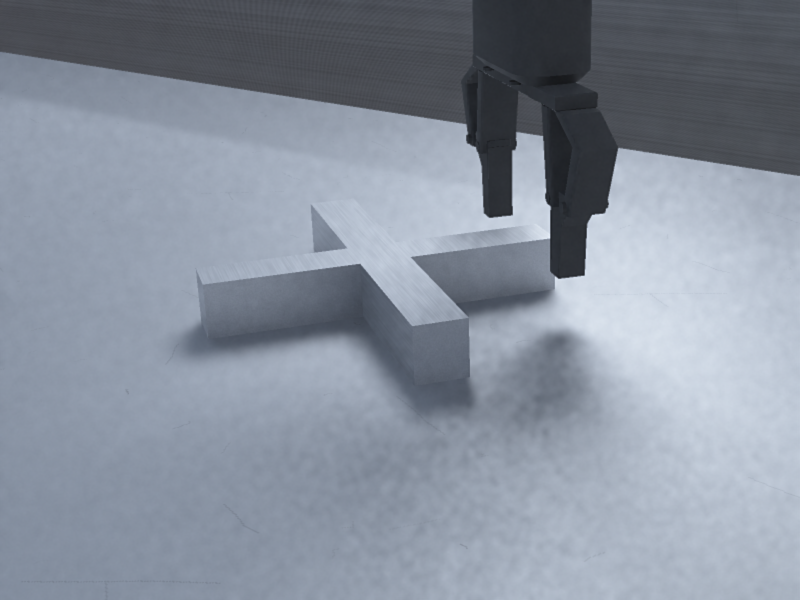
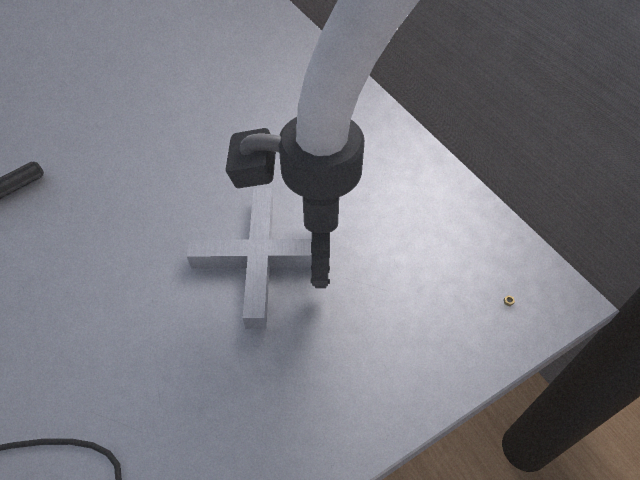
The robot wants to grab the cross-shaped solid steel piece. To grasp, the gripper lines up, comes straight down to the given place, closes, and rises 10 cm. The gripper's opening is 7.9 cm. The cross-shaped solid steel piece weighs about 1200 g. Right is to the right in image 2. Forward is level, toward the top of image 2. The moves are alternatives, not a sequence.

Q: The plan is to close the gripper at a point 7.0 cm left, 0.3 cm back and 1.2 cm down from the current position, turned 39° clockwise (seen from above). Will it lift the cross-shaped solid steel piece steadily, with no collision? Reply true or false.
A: true

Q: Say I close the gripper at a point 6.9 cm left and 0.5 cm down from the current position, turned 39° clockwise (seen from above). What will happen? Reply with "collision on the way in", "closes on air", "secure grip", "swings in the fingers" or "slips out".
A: secure grip

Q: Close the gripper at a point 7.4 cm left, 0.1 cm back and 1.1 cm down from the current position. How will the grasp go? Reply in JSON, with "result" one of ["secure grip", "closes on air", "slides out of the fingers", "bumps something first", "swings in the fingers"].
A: {"result": "bumps something first"}

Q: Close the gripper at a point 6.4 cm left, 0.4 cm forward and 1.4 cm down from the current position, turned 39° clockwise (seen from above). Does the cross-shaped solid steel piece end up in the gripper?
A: Yes.

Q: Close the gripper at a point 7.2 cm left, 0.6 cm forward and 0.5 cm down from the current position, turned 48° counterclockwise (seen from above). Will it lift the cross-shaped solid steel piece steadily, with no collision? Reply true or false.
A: true

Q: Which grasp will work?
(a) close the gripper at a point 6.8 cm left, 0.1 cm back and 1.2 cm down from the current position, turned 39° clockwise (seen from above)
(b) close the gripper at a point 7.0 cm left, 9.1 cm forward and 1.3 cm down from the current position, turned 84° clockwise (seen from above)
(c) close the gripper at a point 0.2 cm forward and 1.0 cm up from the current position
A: (a)

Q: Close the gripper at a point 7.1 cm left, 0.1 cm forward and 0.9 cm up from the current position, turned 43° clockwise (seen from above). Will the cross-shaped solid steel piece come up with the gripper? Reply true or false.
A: false

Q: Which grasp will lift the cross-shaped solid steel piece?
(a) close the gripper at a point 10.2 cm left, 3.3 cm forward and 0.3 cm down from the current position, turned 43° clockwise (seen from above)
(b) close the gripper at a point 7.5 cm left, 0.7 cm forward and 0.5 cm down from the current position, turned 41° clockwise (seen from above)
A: (b)

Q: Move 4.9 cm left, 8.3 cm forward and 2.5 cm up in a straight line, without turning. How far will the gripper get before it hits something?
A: All the way
